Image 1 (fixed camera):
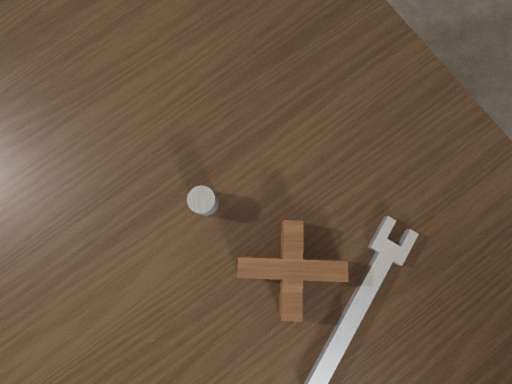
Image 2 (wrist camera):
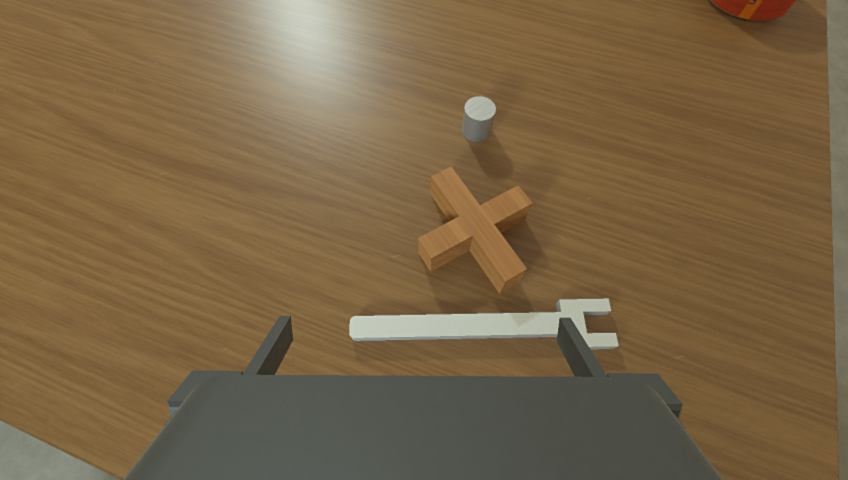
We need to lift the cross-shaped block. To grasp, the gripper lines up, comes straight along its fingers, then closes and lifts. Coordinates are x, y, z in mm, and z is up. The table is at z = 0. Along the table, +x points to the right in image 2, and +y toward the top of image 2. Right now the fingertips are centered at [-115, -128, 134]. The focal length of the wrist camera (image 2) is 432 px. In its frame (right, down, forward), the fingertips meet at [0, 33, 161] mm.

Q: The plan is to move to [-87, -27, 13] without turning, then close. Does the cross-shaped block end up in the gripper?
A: Yes.

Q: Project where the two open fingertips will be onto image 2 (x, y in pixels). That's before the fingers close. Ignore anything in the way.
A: [395, 231] and [531, 232]

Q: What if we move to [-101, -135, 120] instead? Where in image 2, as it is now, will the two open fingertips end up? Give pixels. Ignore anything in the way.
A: [334, 353] and [584, 355]

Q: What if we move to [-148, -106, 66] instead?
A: [271, 318] and [455, 319]
